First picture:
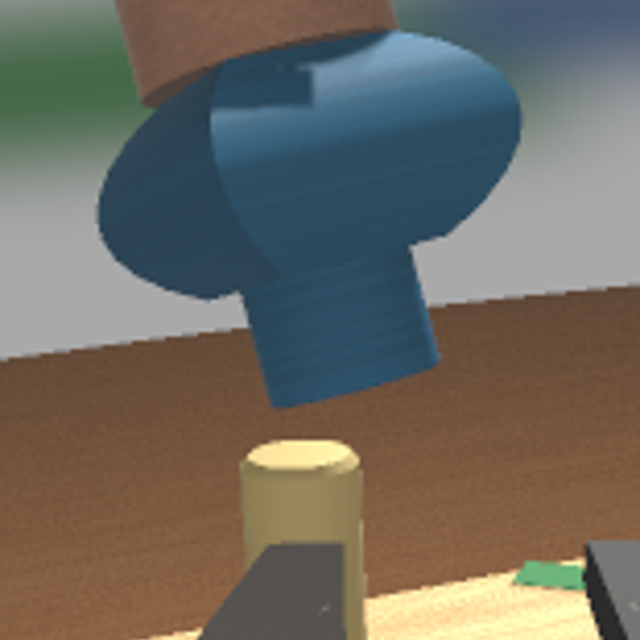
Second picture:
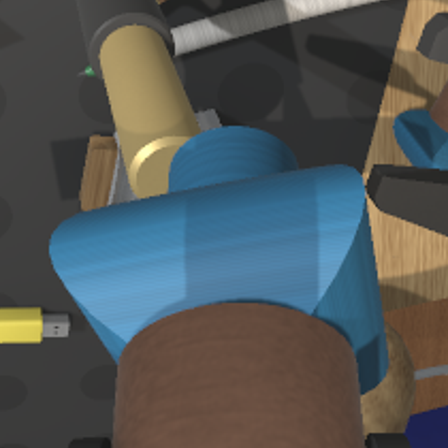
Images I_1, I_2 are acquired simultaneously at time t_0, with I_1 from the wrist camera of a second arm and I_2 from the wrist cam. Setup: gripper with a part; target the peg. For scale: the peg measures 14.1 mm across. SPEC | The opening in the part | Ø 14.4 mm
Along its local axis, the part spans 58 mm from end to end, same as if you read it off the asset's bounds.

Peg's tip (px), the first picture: x=299, y=453
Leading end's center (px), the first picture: x=356, y=385
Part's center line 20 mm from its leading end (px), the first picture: x=309, y=210
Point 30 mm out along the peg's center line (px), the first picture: x=285, y=195
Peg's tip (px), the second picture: x=172, y=176
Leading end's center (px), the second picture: x=234, y=173
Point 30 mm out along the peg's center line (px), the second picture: x=211, y=295
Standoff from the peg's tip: 9.3 mm
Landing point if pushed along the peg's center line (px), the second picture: x=220, y=143
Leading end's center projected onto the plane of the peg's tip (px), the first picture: x=359, y=466
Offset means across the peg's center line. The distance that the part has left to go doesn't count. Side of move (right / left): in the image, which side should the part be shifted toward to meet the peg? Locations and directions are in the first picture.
Left
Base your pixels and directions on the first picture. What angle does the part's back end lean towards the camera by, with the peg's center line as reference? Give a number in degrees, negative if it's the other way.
-10
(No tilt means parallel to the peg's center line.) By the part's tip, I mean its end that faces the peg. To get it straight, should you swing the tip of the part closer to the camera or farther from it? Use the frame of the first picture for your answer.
farther
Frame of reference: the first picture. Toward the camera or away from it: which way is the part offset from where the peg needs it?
Toward
